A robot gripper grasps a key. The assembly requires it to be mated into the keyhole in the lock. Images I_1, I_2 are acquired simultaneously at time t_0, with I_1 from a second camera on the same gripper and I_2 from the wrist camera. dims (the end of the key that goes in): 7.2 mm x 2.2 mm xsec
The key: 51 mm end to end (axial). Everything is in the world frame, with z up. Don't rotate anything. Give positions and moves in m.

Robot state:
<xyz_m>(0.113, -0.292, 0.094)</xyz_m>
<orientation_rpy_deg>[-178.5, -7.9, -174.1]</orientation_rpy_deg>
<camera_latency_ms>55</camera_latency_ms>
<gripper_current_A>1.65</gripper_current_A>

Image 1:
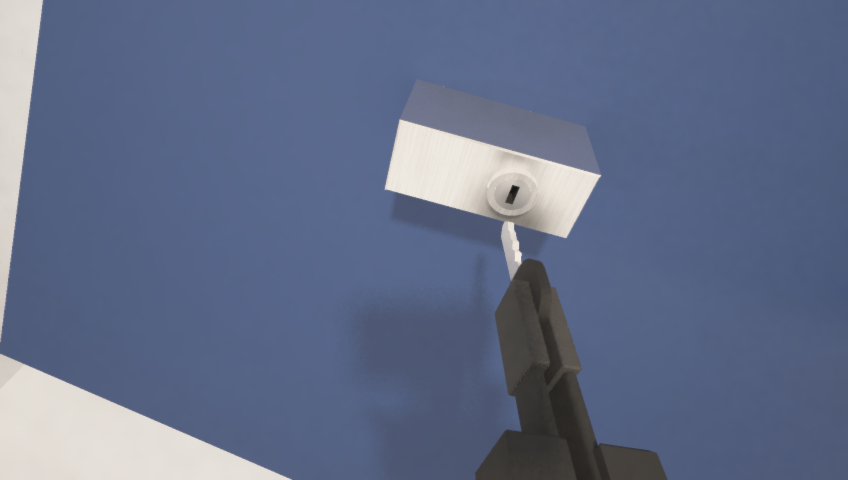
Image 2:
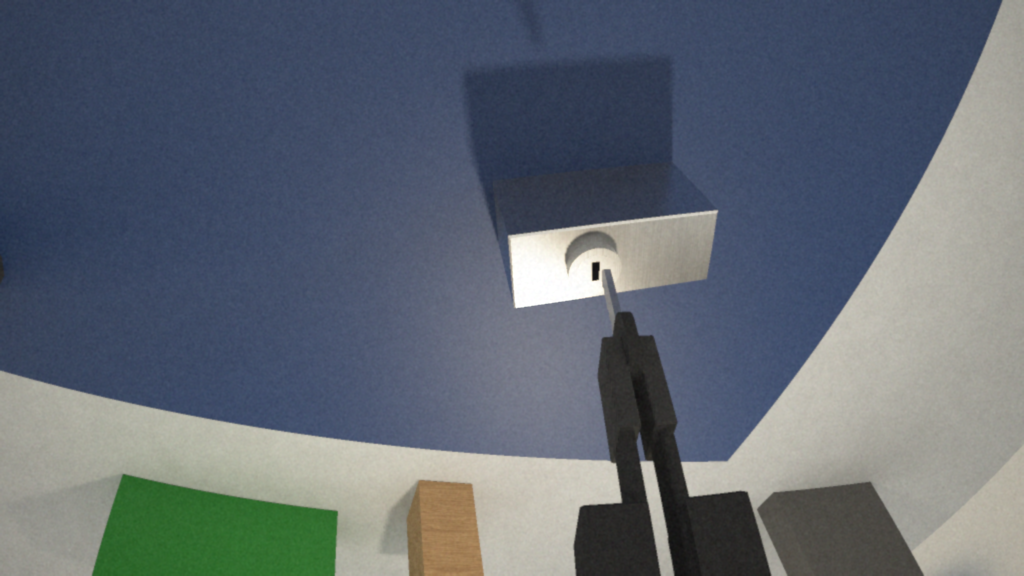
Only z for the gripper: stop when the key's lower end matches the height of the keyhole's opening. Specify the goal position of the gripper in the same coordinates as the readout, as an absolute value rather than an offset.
(0.113, -0.292, 0.084)
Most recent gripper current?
1.65 A
